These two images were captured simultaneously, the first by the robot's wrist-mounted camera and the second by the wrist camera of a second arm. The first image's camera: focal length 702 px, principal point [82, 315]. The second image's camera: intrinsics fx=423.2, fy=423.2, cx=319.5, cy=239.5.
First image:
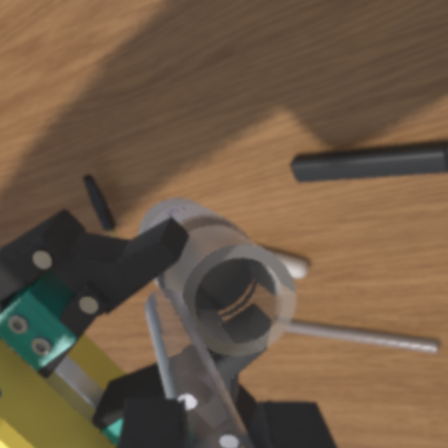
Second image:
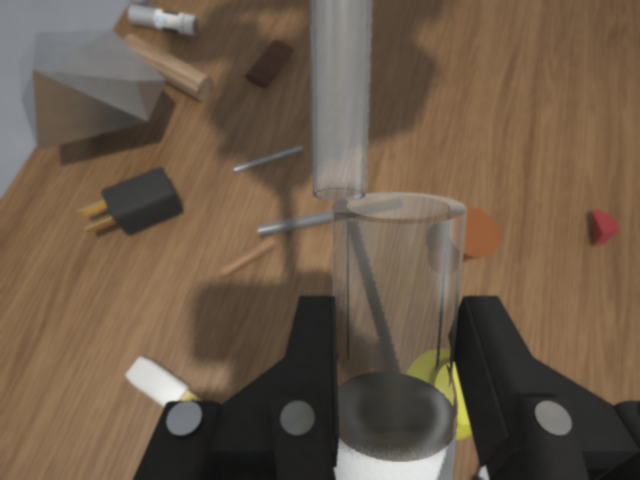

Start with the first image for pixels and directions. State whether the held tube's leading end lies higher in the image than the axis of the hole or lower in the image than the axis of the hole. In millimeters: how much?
lower, 0.3 mm

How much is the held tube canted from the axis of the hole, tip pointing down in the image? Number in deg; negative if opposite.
-2

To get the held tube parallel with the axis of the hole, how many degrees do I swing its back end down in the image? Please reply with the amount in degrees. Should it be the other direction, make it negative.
-2

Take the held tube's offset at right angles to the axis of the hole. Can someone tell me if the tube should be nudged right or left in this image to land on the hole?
It should be nudged right.

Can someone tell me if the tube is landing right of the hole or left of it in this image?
It's landing left of it.

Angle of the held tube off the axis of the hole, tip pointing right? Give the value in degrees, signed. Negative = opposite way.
1
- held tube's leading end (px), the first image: [164, 307]
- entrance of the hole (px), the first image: [238, 301]
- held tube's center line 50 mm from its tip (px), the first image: [202, 412]
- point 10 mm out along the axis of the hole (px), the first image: [250, 312]
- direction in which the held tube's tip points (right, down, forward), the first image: [0.02, -0.27, 0.96]
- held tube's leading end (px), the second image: [339, 194]
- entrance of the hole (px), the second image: [397, 205]
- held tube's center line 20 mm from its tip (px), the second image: [340, 42]
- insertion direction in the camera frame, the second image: [0.02, 0.95, 0.31]
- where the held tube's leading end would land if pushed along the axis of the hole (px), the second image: [339, 224]
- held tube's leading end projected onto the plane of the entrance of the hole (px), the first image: [162, 302]

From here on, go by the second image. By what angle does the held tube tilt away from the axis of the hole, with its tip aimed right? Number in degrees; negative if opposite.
-1
